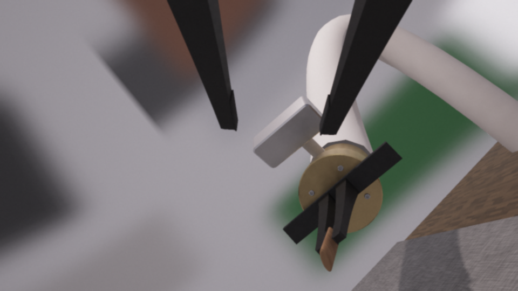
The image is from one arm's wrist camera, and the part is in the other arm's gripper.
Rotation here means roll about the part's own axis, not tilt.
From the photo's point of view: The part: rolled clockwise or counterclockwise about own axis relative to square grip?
Clockwise
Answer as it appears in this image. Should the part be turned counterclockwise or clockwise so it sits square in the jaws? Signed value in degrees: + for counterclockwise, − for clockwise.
23
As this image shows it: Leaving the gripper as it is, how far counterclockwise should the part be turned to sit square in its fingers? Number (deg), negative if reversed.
23
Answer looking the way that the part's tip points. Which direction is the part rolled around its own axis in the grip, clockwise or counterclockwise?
Counterclockwise
